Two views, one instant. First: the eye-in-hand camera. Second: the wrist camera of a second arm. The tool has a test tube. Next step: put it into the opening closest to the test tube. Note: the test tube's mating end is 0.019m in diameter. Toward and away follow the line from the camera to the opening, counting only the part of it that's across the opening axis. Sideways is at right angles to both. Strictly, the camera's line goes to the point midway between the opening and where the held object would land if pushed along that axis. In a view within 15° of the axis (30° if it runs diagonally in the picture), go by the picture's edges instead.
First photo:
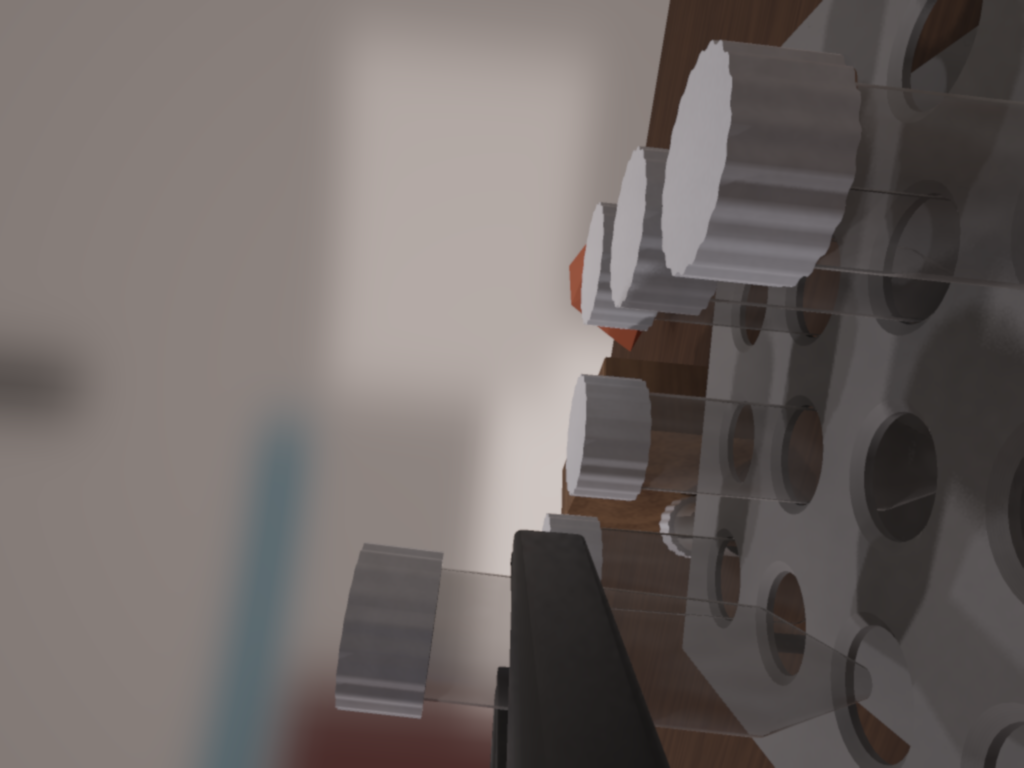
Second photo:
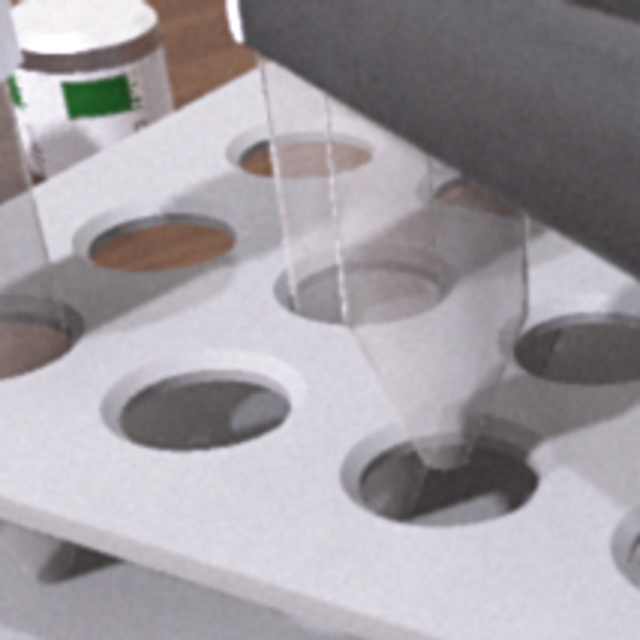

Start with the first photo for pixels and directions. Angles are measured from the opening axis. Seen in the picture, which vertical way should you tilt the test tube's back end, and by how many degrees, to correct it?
Down, 2°

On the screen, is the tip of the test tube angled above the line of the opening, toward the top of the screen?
No

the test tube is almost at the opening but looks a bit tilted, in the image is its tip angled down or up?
its tip is angled down.

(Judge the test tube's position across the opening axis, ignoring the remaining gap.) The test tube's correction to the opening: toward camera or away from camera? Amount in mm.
Toward camera, 1 mm.

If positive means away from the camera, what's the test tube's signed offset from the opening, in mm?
+1 mm

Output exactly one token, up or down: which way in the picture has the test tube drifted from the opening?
up

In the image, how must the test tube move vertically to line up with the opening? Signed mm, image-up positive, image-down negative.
-1 mm
